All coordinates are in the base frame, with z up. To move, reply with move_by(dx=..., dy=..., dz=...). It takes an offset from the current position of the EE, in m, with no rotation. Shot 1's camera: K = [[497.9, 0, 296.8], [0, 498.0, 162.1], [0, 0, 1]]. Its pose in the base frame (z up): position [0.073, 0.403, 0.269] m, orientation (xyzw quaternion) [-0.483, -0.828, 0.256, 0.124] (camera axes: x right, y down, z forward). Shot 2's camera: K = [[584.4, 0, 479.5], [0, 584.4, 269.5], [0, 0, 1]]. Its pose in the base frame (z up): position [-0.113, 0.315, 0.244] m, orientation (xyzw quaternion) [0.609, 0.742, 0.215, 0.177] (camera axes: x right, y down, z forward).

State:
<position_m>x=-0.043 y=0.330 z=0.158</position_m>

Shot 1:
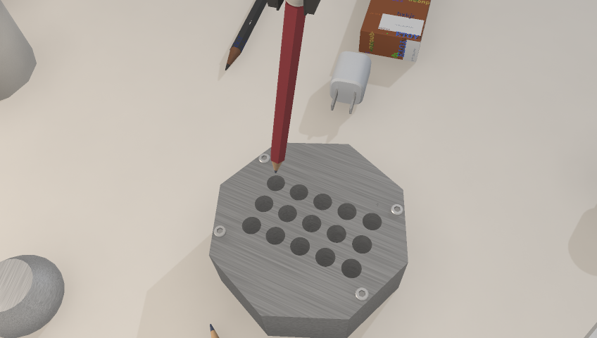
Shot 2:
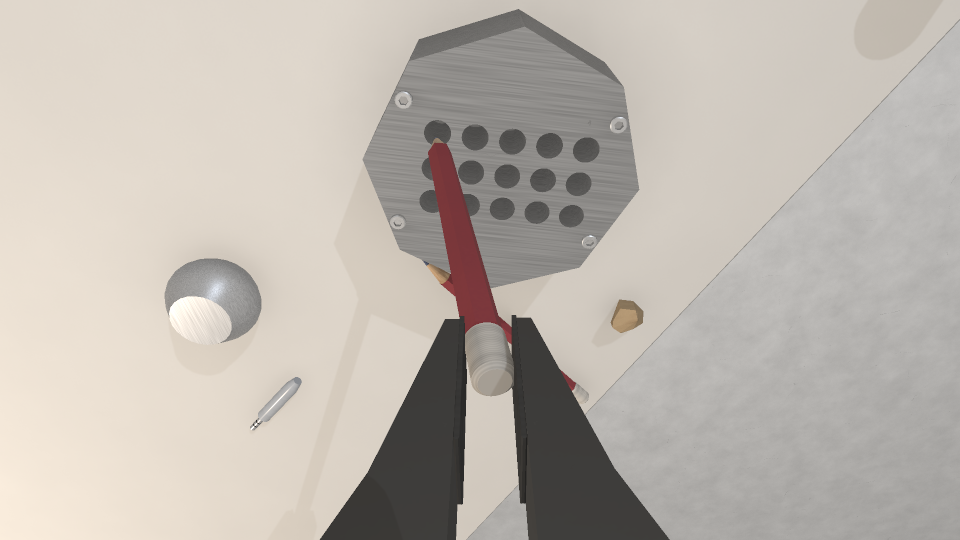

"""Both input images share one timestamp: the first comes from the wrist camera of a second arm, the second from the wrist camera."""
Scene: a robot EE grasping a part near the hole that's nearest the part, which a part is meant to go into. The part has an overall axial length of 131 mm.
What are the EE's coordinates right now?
x=-0.043 y=0.330 z=0.158

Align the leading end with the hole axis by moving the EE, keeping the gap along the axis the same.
move_by(dx=0.001, dy=0.000, dz=0.000)

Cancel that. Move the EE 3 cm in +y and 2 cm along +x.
move_by(dx=0.020, dy=0.030, dz=0.000)
